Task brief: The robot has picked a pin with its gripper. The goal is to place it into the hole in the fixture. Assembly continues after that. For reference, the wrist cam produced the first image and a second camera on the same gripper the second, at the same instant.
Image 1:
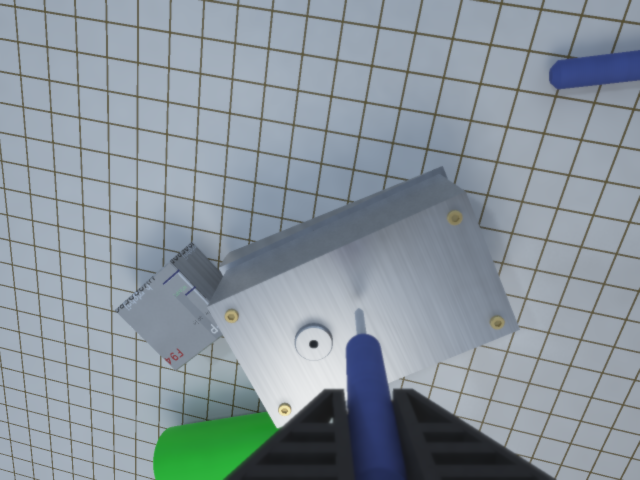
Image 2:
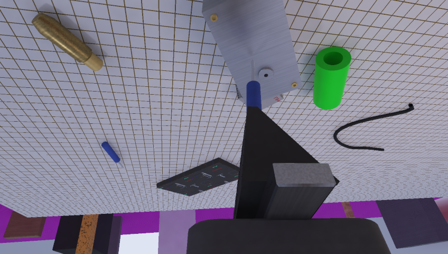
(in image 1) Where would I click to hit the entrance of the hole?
(313, 344)
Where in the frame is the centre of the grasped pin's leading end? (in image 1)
(358, 308)
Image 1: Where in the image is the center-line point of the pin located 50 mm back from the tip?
(368, 395)
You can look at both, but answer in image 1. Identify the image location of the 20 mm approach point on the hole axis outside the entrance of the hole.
(312, 381)
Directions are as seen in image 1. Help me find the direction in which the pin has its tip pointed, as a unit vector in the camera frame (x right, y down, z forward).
[0.04, -0.20, 0.98]
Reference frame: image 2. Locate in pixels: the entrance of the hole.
(266, 75)
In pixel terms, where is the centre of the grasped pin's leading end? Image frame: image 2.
(252, 59)
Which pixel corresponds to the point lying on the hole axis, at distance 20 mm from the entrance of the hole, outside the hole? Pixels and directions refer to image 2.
(270, 92)
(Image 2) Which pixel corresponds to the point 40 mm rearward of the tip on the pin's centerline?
(253, 98)
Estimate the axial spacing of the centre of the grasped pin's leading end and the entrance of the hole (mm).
0 mm
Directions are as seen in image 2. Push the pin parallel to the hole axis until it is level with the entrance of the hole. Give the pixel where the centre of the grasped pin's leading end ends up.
(252, 59)
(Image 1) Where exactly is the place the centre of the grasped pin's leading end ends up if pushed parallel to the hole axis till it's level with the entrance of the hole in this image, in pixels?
(358, 308)
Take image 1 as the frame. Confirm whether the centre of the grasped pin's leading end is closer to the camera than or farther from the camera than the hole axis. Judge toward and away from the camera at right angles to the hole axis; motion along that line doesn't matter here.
Closer
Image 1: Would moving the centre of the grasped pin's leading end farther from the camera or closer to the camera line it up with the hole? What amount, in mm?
Farther, 11 mm
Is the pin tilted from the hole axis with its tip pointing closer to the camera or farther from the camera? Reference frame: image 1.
Farther
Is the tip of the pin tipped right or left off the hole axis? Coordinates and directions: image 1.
Right
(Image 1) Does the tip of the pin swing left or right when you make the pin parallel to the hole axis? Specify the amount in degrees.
Left, 2°
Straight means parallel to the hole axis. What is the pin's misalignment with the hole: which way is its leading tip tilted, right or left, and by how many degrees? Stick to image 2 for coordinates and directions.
Right, 5 degrees
